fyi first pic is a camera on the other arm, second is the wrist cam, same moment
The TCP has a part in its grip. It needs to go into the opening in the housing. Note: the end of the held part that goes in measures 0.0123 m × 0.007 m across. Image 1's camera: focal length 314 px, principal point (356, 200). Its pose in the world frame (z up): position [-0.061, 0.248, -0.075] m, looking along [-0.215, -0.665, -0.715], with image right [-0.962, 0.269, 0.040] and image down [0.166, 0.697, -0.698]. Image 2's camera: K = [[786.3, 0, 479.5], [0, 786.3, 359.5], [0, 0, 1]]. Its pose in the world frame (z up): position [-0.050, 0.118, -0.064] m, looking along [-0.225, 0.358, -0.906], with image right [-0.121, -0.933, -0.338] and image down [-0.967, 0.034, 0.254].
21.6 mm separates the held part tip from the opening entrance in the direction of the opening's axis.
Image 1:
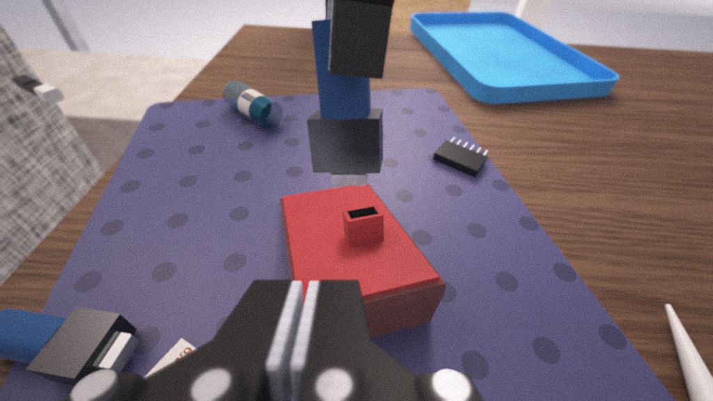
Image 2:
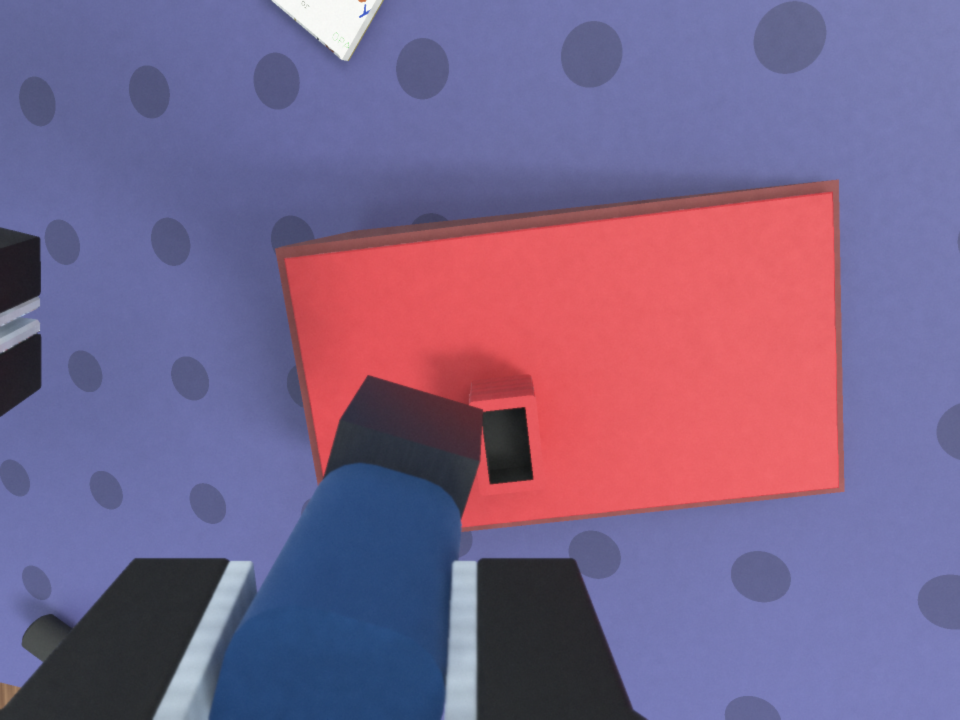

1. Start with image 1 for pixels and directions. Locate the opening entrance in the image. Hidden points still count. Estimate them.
(362, 212)

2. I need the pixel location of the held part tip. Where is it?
(350, 181)

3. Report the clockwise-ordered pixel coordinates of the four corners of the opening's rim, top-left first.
(346, 211), (373, 206), (378, 213), (350, 219)

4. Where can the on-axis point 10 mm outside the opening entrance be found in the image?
(361, 192)

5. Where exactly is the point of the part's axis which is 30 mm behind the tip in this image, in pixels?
(345, 97)

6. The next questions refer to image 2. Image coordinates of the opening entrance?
(507, 446)

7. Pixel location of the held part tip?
(406, 457)

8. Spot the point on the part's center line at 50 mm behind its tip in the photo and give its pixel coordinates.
(330, 699)

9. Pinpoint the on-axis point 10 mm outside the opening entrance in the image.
(508, 468)

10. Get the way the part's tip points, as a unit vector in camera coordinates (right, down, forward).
[0.02, -0.23, 0.97]

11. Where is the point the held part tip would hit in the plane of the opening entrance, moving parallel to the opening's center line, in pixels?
(420, 410)

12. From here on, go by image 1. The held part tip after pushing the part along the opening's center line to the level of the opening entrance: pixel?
(353, 231)

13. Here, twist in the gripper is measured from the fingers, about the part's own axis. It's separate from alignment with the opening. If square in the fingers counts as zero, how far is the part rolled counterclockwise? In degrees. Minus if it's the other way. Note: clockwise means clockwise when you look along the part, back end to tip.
-17

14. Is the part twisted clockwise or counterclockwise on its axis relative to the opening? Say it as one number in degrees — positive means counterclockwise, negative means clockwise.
-24

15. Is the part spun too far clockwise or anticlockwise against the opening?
clockwise

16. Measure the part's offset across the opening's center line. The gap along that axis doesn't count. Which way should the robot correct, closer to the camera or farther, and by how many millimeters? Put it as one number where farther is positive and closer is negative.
+14.6 mm

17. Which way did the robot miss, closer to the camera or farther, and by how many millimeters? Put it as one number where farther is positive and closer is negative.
-14.6 mm

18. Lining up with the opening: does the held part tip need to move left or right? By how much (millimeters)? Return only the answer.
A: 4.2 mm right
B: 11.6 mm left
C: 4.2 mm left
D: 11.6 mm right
A

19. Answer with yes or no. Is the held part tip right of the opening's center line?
no
